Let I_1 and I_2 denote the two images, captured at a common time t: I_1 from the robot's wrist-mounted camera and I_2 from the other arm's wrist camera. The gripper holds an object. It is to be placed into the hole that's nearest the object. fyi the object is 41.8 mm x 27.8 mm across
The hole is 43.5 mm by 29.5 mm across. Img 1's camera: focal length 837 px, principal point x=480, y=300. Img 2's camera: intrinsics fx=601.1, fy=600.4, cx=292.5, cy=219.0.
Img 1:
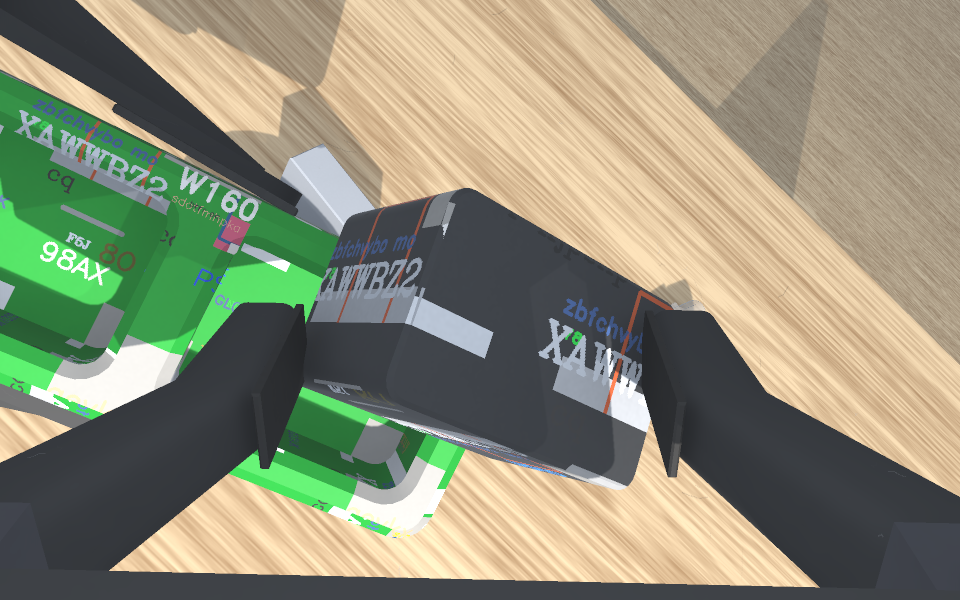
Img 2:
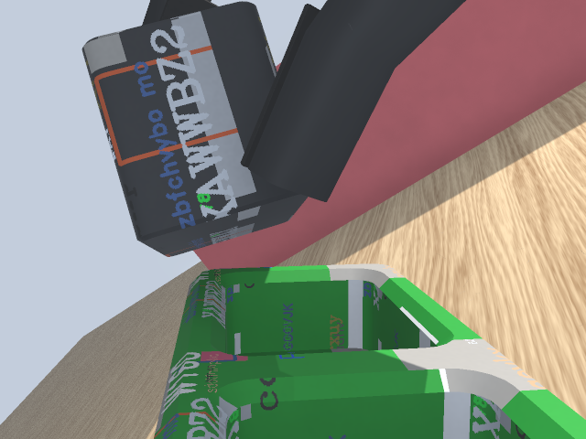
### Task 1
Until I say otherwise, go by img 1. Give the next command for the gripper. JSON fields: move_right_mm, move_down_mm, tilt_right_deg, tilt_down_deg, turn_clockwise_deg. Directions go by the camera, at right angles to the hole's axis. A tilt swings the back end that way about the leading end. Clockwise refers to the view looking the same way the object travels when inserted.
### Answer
{"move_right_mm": -16.7, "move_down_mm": 6.9, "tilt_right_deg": -20, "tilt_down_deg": 7, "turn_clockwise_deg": 2}
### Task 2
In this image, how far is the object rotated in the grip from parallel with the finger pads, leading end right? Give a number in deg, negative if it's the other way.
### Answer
-34
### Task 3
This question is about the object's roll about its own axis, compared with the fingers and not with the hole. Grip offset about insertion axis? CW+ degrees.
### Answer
+21°
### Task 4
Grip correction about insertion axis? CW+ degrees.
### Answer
-21°
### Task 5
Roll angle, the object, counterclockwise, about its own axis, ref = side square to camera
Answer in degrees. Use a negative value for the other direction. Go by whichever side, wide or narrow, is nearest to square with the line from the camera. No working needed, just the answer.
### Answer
-19
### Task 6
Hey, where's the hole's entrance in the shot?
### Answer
x=321, y=375
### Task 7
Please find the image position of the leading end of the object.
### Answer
x=429, y=341
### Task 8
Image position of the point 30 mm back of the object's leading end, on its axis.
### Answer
x=545, y=347
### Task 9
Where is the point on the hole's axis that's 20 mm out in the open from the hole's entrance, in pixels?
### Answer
x=329, y=404
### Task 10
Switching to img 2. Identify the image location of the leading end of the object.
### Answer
x=229, y=229
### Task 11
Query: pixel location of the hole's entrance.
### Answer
x=314, y=301
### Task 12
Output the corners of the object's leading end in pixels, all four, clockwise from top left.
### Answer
x=140, y=241, x=313, y=190, x=288, y=221, x=168, y=257
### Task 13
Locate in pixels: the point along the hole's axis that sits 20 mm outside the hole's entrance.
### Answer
x=313, y=181
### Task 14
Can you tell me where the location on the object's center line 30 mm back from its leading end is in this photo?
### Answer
x=182, y=75
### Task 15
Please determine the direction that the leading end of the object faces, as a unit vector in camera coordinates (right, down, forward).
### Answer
[0.30, 0.95, -0.09]
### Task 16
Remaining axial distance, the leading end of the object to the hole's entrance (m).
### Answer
0.0107 m
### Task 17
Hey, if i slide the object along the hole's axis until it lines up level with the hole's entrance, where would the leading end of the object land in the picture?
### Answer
x=230, y=286
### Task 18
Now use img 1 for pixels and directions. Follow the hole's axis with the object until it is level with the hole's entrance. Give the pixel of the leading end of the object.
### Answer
x=418, y=331
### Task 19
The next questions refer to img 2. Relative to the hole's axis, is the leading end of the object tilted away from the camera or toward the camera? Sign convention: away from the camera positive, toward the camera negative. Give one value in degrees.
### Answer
-14
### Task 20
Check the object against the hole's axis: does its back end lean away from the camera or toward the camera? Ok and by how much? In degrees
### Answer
Away, 14 deg
